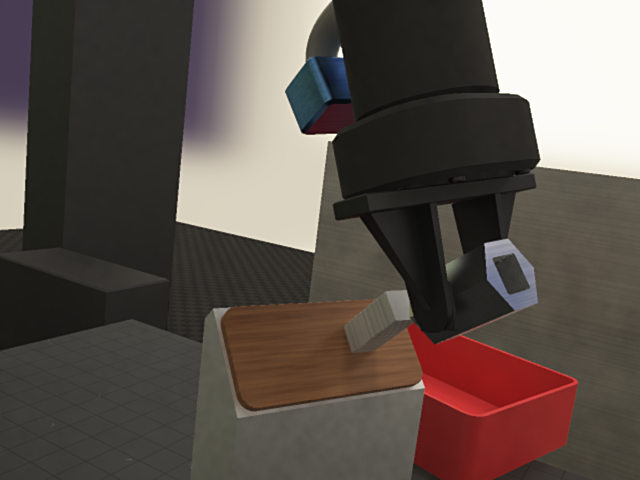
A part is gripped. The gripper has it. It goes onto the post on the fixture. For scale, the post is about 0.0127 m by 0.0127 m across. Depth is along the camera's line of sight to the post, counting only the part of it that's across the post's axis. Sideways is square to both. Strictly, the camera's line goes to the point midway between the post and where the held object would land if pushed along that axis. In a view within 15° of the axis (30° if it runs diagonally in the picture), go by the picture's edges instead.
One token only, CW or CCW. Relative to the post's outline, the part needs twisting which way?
CW
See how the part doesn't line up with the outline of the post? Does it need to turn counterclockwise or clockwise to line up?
clockwise
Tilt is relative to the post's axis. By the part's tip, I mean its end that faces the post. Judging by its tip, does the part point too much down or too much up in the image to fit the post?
up
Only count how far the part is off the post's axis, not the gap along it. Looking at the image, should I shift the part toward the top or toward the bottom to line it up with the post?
Shift it toward the top of the image.
